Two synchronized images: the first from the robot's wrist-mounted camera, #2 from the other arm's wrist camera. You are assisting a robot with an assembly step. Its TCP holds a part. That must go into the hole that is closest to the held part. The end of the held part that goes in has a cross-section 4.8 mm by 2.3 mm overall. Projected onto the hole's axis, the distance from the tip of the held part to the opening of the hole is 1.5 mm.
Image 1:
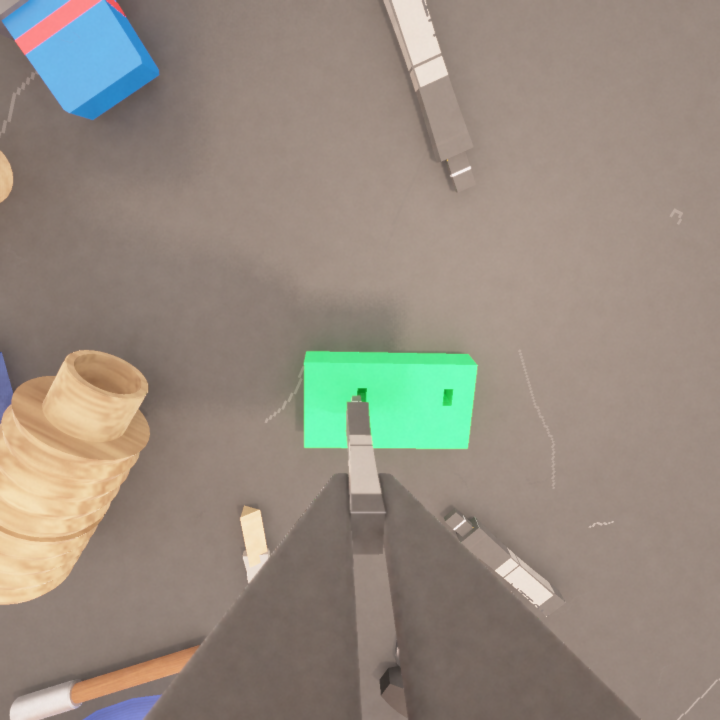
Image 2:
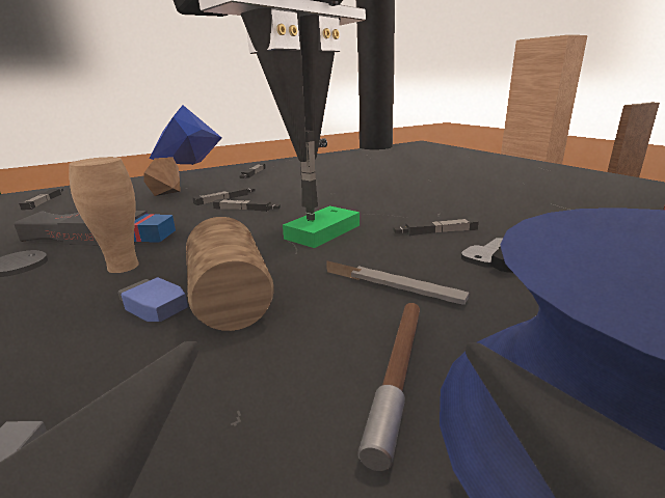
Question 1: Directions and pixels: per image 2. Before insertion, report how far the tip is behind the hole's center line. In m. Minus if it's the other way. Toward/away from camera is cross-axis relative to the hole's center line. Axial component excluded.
-0.0021
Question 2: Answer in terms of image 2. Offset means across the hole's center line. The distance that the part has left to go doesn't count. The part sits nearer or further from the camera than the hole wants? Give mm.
Nearer, 2.1 mm.
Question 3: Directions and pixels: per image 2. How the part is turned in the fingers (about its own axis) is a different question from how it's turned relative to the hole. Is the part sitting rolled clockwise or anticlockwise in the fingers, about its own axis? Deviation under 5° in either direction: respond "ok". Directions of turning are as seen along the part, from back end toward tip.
ok
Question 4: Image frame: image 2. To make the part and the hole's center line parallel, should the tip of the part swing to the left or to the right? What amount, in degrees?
0°
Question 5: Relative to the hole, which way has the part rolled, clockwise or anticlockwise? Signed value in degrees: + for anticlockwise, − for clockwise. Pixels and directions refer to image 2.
0
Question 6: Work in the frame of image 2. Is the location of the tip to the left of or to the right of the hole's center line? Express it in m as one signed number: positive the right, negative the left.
-0.0001
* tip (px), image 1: (355, 403)
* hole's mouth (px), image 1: (361, 396)
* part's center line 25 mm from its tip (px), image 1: (359, 449)
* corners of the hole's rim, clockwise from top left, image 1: (357, 387), (366, 387), (366, 405), (356, 404)
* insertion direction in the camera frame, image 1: [-0.05, -0.32, 0.95]
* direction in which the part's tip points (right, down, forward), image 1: [-0.04, -0.32, 0.95]
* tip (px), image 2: (310, 219)
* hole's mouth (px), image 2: (310, 220)
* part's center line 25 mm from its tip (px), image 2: (308, 180)
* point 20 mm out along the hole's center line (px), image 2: (309, 189)
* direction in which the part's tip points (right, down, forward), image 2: [0.03, 0.92, 0.40]
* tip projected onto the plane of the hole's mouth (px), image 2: (310, 221)
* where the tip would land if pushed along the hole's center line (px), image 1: (355, 401)
